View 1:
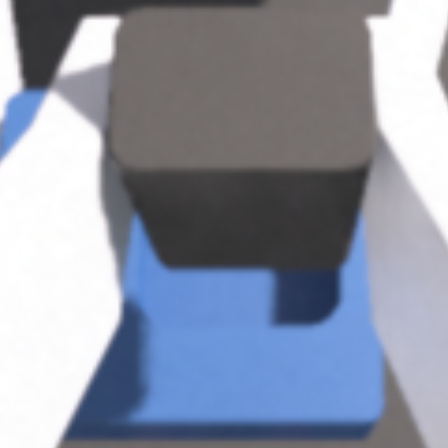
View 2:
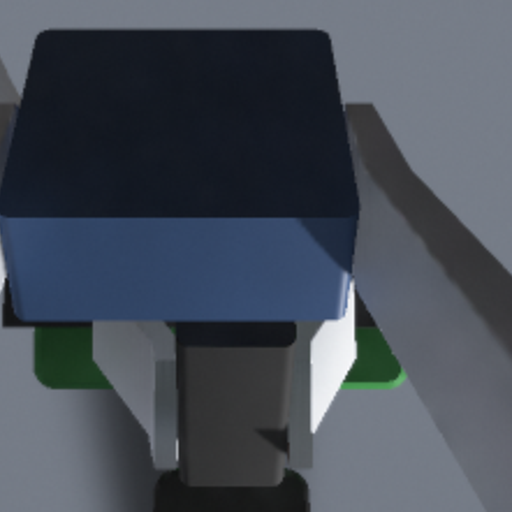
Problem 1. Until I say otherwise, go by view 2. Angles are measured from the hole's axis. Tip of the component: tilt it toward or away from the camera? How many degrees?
Away, 2°
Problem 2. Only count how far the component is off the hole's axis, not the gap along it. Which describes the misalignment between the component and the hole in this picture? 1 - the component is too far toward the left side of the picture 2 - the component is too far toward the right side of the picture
2
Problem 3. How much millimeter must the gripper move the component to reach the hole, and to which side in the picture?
1.9 mm to the left
